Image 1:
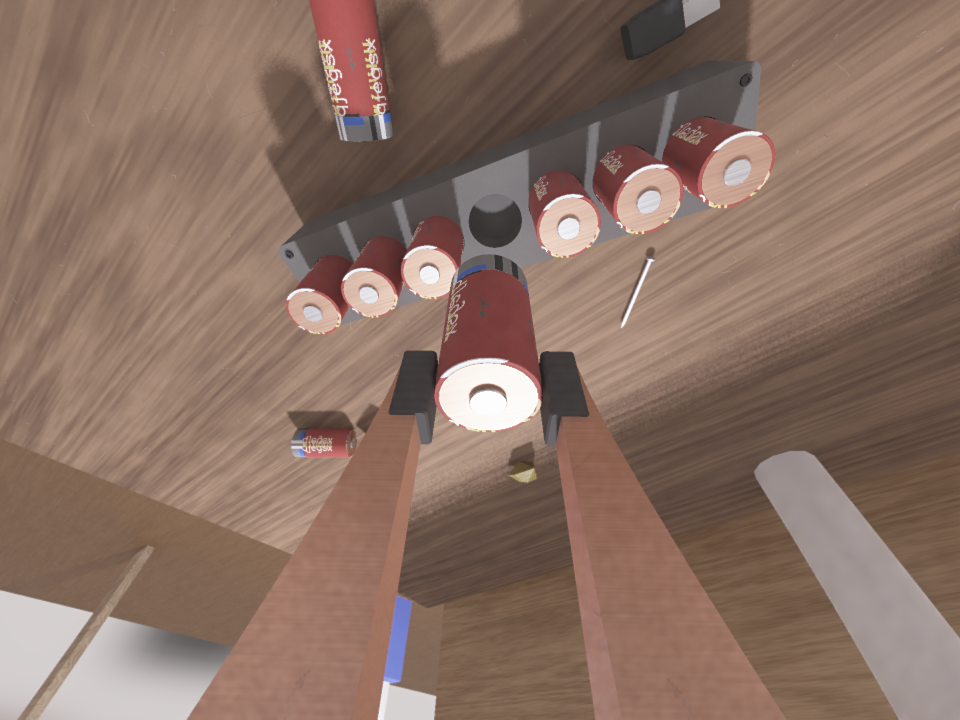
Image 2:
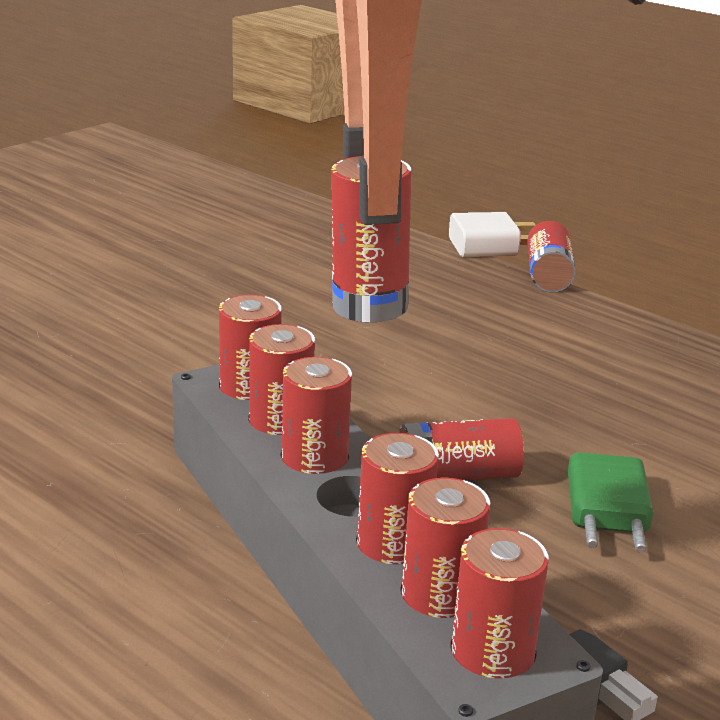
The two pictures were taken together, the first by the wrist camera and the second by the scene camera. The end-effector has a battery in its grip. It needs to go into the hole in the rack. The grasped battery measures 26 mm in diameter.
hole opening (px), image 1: (495,222)
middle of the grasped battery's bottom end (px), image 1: (488,289)
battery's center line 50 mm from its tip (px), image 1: (488,399)
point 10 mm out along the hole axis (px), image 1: (495,229)
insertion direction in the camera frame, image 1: [0.02, -0.63, 0.77]
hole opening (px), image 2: (352,495)
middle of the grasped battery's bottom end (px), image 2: (370,306)
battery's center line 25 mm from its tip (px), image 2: (370,239)
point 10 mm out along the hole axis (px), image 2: (353,473)
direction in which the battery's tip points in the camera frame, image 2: [0.00, 0.88, 0.47]
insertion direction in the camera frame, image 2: [-0.04, 0.88, 0.47]
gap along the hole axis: 76.2 mm
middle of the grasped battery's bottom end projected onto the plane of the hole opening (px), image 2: (360,490)
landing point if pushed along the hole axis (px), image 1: (489,214)
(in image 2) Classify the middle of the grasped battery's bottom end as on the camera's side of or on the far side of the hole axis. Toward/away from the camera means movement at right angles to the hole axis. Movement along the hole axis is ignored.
far side
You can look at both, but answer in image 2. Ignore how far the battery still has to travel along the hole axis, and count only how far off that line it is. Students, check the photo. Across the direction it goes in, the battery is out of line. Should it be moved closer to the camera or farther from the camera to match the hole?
Closer
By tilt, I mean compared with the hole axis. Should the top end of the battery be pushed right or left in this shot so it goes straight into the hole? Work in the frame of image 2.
Right.
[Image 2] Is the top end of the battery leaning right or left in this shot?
Left.
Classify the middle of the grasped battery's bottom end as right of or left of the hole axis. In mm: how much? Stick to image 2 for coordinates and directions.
right, 2.9 mm
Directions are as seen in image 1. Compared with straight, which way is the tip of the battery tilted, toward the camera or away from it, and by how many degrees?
Toward the camera, 2°
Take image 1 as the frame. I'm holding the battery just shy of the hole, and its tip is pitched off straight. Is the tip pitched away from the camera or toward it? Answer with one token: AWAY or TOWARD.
TOWARD
